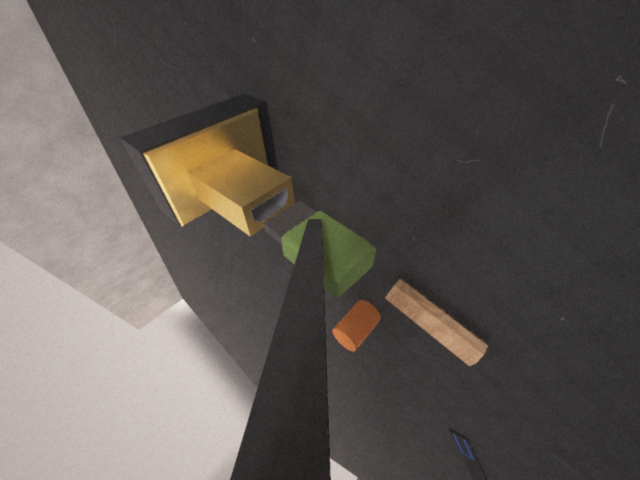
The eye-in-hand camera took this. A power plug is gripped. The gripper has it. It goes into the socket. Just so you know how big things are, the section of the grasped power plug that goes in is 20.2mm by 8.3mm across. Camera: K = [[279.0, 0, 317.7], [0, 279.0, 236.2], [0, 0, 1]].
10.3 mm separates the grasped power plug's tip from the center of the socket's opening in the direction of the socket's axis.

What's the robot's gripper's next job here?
Swing the power plug's rear end 4° toward the top of the picture, pivoting on its tip. Move the power plug 1.7 mm toward the top of the picture and 1.2 mm to the far side. Then push it straight in.
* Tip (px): (283, 218)
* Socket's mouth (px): (271, 206)
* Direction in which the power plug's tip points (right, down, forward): [-0.71, -0.51, 0.50]
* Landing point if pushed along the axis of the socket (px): (267, 208)
